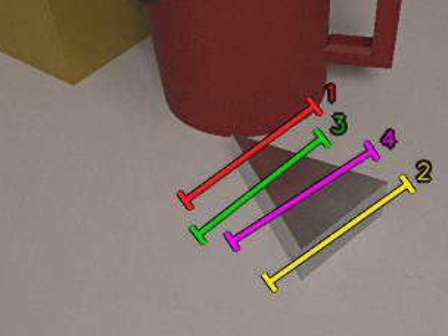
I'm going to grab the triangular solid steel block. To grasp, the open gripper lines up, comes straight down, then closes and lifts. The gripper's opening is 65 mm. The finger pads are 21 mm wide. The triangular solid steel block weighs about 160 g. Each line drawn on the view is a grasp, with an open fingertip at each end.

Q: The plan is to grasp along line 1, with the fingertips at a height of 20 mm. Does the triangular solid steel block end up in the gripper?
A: No
